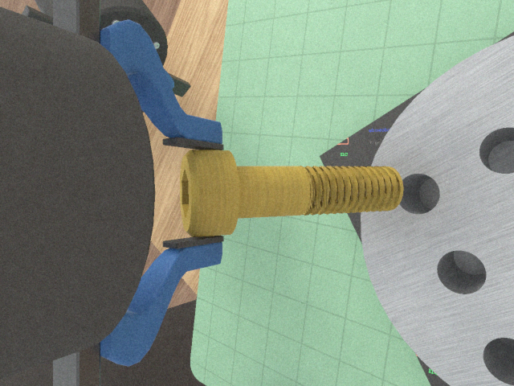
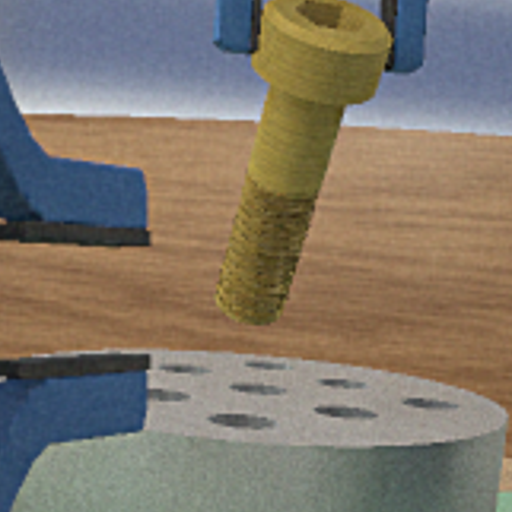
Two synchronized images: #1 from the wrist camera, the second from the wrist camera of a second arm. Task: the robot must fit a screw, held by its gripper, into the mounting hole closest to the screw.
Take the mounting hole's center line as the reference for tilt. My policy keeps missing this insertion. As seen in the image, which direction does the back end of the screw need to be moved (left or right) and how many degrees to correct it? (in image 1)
Right, 34.2 degrees

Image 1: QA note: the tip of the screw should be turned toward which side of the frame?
Left

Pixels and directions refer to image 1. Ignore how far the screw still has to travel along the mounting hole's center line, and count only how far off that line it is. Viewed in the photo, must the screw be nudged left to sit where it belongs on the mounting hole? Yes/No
No

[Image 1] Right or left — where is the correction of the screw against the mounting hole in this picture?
Right

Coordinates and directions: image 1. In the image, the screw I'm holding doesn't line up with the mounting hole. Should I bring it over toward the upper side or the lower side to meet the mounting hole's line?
lower

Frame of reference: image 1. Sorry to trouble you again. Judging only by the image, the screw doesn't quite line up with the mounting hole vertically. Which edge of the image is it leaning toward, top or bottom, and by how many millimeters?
Top, 2.4 mm

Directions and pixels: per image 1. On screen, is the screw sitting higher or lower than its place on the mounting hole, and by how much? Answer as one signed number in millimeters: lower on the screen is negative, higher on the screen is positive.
+2.4 mm
